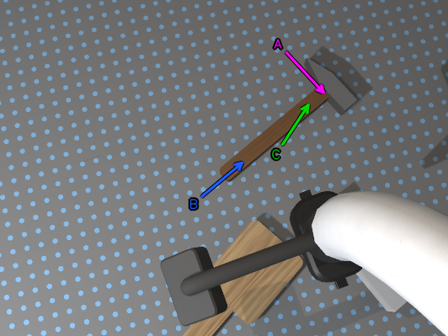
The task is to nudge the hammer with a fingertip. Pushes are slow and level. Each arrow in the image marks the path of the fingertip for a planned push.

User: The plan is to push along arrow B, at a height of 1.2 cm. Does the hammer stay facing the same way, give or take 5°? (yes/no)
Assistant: yes
